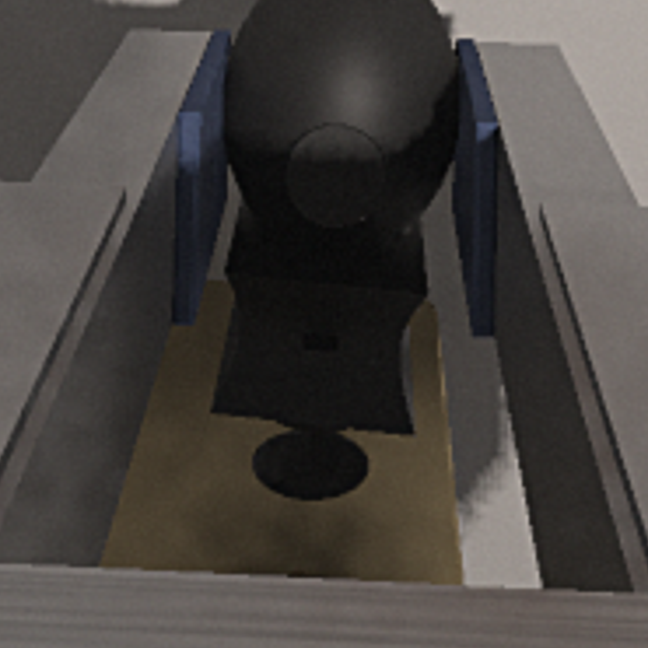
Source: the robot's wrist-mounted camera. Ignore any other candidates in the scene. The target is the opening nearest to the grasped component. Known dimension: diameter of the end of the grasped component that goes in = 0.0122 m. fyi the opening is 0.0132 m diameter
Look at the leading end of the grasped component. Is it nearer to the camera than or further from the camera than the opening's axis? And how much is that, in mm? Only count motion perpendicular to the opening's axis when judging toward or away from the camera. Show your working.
Leading end at [313, 404], opening at [310, 463]
Gap along the axis ≈ 10.8 mm
Pushed straight in, it lands at [310, 503]
Its miss has a component of 39.9 px nearer to the camera
Scale that way ≈ 5.57 px/mm
Offset = 39.9 / 5.57 = 7.2 mm
=> 7.2 mm nearer
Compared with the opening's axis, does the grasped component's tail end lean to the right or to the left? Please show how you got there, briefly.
Leading end at [313, 404]
30 mm back along its center line: [338, 127]
If it were straight, that would be at [319, 130]
The difference has a component of 19.0 px to the right
At about 9.11 px/mm, that's 19.0 / 9.11 = 2.1 mm
Its tail end leans asin(2.1 / 30) = 4° that way, so its leading end points to the left
=> Right
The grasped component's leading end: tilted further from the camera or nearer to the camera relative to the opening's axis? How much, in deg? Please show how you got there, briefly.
If it were straight, the grasped component would be seen about 60° from end-on
It's seen about 63° from end-on
Its tail end leans 63 - 60 = 3° further from the camera, so its leading end points nearer to the camera
=> 3 degrees nearer
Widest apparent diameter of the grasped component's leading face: 105 px
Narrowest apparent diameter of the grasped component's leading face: 54 px
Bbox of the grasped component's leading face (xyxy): [260, 378, 365, 433]
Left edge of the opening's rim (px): [253, 461]
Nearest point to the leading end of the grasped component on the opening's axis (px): [313, 369]
